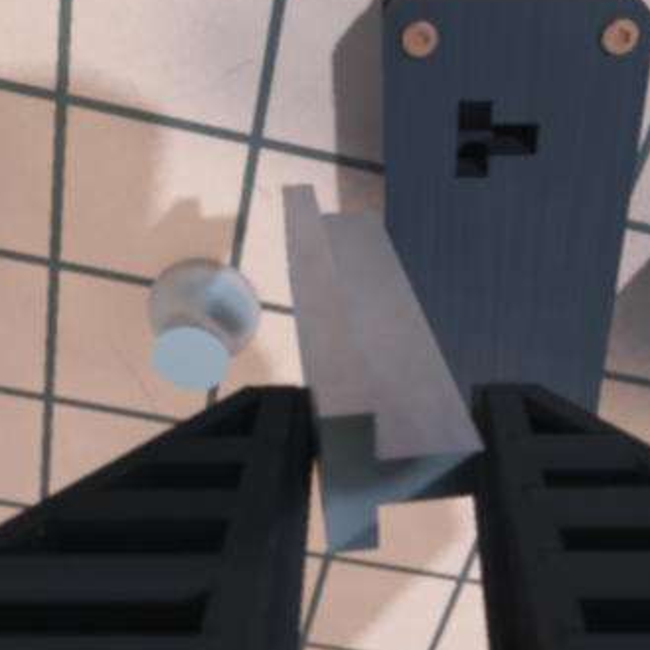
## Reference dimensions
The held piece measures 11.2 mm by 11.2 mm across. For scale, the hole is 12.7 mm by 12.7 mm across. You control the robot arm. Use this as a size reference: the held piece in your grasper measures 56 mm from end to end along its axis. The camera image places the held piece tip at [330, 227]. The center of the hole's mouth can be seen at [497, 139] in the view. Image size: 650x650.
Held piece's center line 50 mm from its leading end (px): [391, 434]
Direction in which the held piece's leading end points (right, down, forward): [-0.14, -0.44, 0.89]
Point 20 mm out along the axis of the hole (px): [510, 196]
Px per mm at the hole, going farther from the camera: 6.0
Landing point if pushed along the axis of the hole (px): [342, 109]
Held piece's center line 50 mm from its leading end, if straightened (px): [301, 525]
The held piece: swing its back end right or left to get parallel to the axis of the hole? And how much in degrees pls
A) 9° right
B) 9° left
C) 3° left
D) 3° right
B
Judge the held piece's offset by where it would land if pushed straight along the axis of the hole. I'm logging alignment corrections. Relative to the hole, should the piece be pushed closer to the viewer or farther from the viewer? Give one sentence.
It should be pushed farther from the viewer.
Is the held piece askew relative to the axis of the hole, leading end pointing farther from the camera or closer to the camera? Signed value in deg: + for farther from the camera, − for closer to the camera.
9
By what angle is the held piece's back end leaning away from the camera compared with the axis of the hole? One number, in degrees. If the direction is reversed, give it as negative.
-9
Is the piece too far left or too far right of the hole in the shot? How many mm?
Left, 24 mm
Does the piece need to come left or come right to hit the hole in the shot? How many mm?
Right, 24 mm
